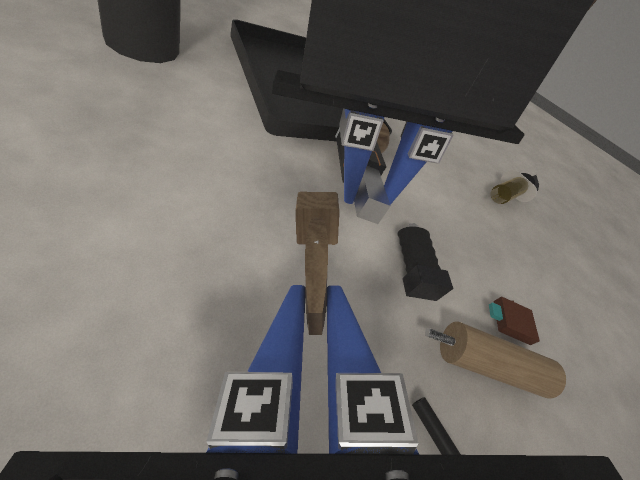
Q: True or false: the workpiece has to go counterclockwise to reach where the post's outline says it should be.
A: False.
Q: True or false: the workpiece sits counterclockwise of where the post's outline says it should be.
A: True.
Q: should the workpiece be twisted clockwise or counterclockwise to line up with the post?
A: clockwise
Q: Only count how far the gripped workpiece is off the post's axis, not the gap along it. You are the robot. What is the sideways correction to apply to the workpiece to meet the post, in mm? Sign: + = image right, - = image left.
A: +31.1 mm
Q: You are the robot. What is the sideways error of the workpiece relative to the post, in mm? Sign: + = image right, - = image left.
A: -31.1 mm
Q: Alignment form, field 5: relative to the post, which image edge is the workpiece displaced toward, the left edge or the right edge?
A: Left edge
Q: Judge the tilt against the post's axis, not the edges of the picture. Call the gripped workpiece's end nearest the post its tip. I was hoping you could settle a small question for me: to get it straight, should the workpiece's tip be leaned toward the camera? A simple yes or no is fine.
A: Yes
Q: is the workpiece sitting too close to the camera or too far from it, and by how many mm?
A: too close to the camera, 10.2 mm
